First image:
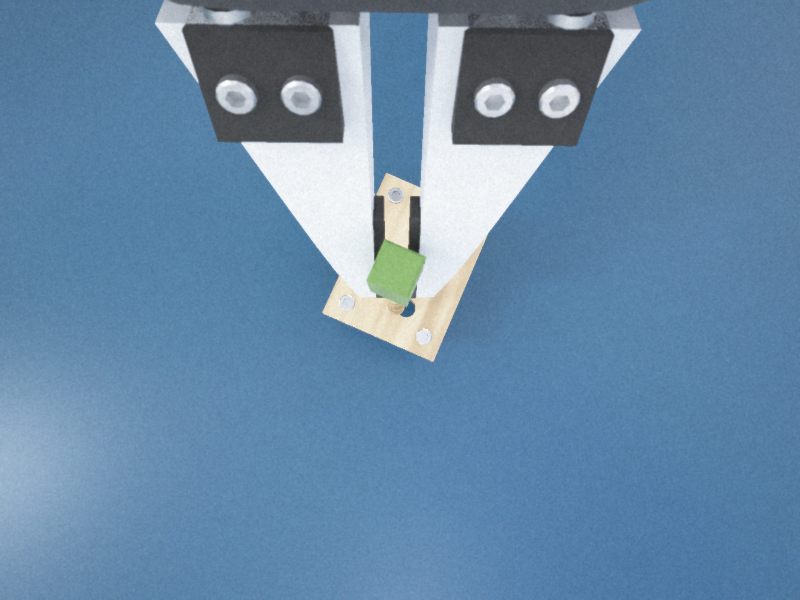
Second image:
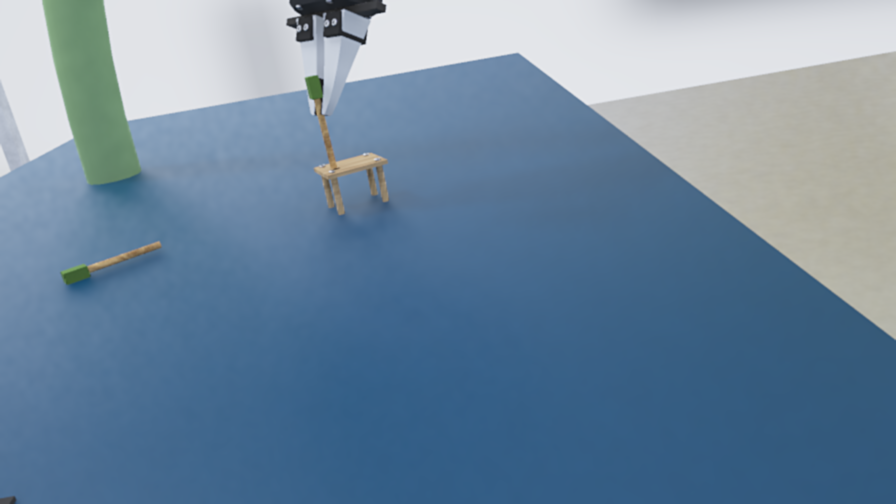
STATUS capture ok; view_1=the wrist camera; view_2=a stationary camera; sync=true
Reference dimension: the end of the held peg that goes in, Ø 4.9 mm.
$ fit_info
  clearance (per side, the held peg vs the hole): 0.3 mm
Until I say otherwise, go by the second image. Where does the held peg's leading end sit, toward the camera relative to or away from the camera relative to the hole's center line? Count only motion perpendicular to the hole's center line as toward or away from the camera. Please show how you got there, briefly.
Tip at (333, 167), hole at (336, 168)
Gap along the axis ≈ 0.7 mm
Pushed straight in, it lands at (334, 168)
Its miss has a component of 0.8 px away from the camera
Scale that way ≈ 0.31 px/mm
Offset = 0.8 / 0.31 = 2.6 mm
So: Away
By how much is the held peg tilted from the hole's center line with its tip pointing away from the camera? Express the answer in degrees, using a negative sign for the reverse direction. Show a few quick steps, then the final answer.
If it were straight, the held peg would be seen about 77° from end-on
It's seen about 79° from end-on
Its rear end leans 79 - 77 = 2° away from the camera, so its tip points toward the camera
So: -2
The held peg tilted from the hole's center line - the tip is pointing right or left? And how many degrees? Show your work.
Tip at (333, 167)
50 mm back along its center line: (317, 100)
If it were straight, that would be at (318, 100)
The difference has a component of 1.8 px left
At about 1.41 px/mm, that's 1.8 / 1.41 = 1.3 mm
Its rear end leans asin(1.3 / 50) = 1° that way, so its tip points right
So: Right, 1°
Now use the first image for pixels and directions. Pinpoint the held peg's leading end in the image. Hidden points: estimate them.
(396, 306)
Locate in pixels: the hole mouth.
(406, 307)
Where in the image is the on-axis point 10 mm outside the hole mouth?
(408, 304)
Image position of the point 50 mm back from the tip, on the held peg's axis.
(396, 282)
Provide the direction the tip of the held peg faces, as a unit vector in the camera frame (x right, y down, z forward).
[-0.01, 0.11, 0.99]
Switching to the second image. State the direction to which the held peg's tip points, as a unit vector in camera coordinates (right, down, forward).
[0.19, 0.93, 0.33]
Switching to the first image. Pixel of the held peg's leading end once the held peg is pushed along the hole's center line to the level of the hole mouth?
(396, 307)
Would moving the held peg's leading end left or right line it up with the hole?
Right
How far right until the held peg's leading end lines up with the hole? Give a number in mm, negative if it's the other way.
3.0
